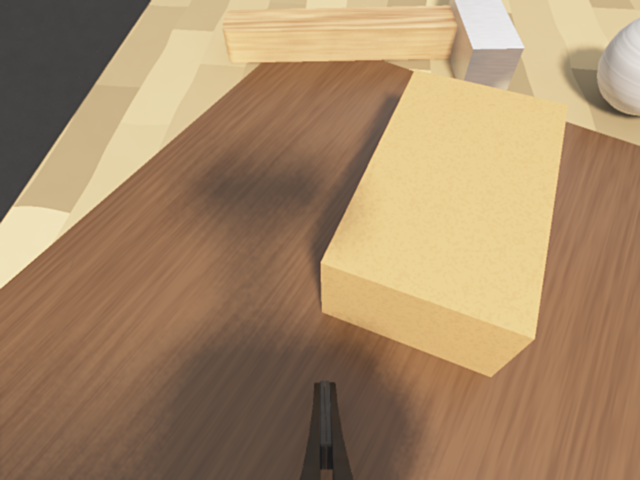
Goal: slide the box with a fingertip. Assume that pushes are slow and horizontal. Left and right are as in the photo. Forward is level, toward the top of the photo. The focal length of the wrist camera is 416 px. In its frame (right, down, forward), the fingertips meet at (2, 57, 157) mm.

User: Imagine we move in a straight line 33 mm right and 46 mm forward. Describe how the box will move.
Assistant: It slides along with almost no turn.

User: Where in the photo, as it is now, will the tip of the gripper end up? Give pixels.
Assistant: (399, 281)

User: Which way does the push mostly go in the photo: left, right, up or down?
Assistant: up

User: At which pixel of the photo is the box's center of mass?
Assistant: (448, 205)

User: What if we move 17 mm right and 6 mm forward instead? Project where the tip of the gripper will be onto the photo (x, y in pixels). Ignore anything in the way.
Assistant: (369, 374)

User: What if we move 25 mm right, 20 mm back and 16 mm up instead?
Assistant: (402, 441)

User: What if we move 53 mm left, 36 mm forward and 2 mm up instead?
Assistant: (199, 302)
